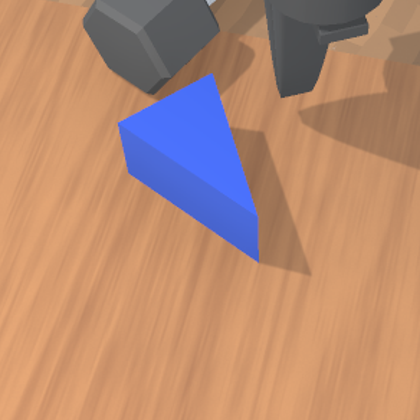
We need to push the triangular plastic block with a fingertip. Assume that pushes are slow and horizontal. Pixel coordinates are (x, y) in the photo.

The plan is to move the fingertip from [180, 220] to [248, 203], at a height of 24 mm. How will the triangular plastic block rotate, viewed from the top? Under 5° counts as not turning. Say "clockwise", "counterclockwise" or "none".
counterclockwise

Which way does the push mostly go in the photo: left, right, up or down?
right
